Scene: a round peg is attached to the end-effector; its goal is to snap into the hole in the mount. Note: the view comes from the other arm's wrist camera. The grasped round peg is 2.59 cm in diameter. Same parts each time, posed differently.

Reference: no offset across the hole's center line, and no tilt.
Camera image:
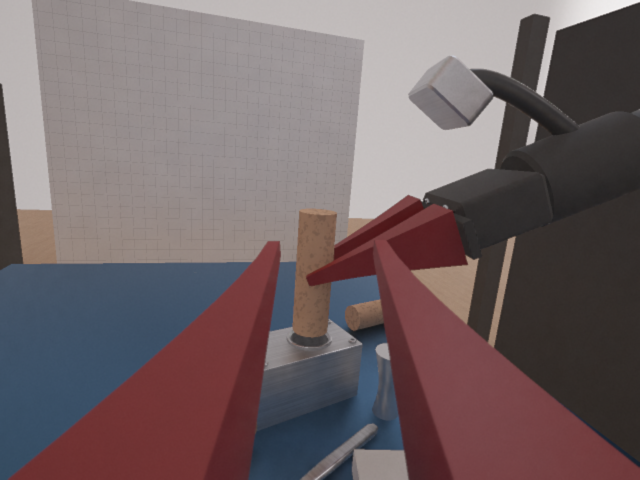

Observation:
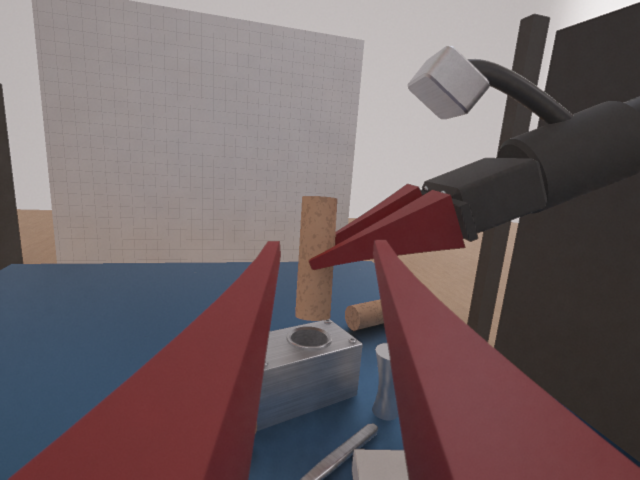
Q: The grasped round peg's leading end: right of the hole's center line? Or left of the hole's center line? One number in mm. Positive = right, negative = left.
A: 1
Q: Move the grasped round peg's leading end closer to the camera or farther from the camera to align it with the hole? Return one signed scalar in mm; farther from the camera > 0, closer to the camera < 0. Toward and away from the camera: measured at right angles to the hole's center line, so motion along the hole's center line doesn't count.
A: -2
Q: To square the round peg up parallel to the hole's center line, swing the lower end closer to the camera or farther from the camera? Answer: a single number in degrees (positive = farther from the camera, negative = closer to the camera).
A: 11

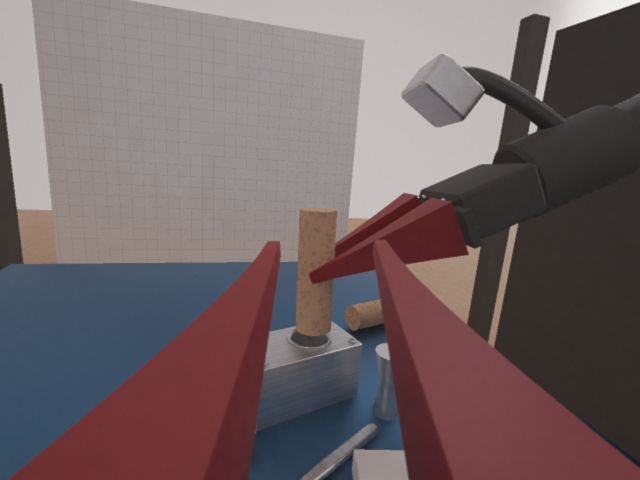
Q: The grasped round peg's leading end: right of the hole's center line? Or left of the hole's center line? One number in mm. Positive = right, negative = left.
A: 2
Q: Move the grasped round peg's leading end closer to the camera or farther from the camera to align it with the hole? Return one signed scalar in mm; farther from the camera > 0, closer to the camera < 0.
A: 1
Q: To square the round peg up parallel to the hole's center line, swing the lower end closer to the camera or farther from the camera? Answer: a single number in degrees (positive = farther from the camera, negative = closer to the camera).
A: 2
